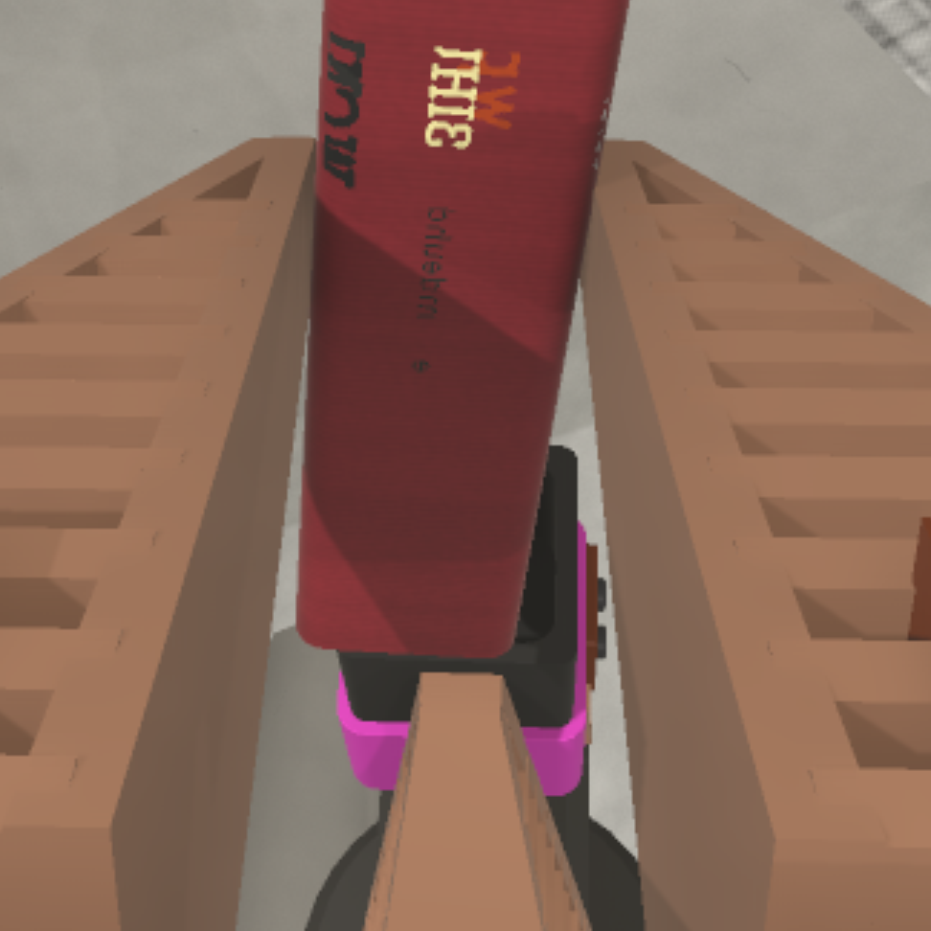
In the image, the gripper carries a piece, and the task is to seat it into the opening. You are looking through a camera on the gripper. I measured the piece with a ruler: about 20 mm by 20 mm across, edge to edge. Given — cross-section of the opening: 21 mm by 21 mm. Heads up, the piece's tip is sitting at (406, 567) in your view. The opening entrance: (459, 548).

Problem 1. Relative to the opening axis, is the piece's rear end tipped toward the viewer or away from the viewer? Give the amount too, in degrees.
14° away
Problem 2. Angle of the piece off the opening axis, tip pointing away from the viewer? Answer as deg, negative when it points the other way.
-14
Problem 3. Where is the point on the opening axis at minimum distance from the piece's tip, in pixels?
(452, 455)
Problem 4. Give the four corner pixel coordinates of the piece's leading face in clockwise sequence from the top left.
(307, 480), (510, 492), (515, 662), (293, 649)
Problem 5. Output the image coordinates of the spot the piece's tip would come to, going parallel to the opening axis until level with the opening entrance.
(418, 652)
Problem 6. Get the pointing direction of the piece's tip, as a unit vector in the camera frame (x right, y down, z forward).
[-0.07, 0.75, 0.65]
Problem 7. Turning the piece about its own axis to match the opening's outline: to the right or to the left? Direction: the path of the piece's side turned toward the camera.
Left
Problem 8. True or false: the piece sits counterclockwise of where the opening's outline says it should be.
True.
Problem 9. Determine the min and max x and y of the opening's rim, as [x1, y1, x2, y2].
[355, 458, 558, 644]
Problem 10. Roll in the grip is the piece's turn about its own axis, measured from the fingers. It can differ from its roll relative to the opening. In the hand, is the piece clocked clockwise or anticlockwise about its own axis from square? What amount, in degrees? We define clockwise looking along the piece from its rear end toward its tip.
0°
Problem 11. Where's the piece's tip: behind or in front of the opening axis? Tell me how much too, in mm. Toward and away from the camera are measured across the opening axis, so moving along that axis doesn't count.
11.2 mm in front
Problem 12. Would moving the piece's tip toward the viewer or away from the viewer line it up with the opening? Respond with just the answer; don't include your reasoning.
Away
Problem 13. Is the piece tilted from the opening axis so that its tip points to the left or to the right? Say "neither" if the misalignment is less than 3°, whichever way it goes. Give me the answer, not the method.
Left
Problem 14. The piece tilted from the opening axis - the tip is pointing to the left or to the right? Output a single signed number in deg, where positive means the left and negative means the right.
8
